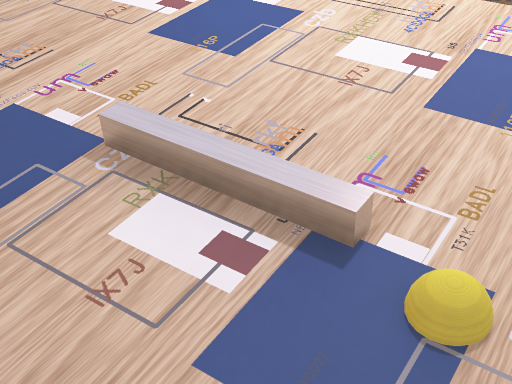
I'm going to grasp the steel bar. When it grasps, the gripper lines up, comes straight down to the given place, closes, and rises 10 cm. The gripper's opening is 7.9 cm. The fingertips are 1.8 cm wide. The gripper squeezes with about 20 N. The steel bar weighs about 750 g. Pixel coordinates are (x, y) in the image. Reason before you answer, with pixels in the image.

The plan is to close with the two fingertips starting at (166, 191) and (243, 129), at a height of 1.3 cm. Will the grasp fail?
Way in: clear.
The fingers overlap it by 1.1 cm from their tips.
Width at the pads: 2.0 cm
Once gripped, the pads press on it head-on.
Weight: about 750 g
Center of mass: (223, 165), 1.2 cm horizontally from the middle of where it's gripped
The pads can hold that.
Answer: No
